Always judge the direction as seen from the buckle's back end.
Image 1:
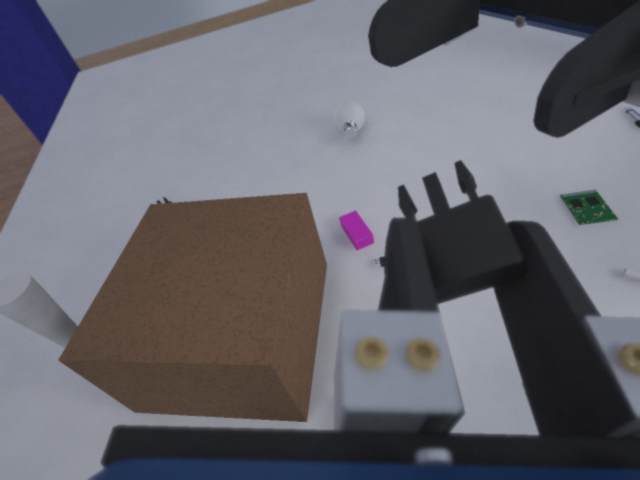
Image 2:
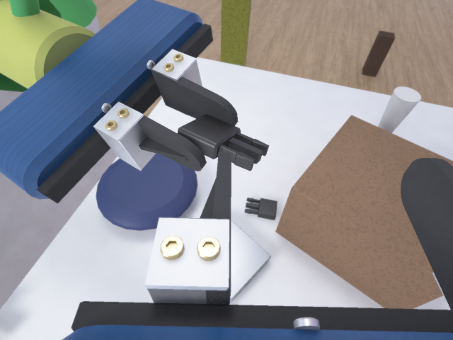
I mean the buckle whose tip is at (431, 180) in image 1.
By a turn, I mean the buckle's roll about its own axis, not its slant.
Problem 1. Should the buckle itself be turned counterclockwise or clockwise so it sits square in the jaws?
clockwise
